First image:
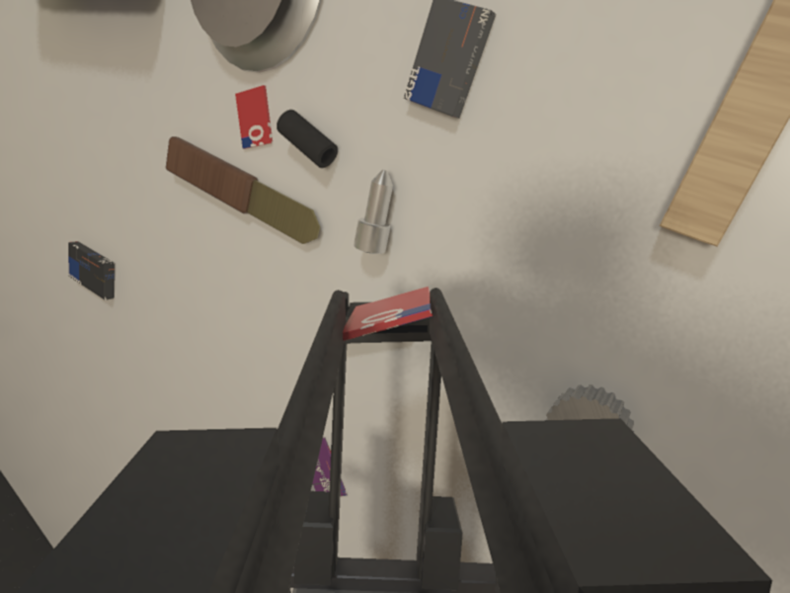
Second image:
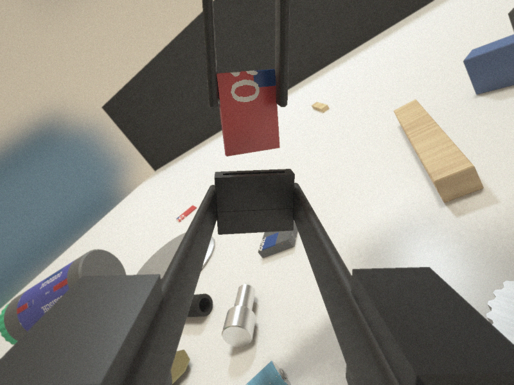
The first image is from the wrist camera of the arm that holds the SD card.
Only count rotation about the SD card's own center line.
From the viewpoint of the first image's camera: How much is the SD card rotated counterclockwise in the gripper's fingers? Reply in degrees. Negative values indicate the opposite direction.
16

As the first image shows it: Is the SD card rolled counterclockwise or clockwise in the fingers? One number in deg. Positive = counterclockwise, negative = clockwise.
16

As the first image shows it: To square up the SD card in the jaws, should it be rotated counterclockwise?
no
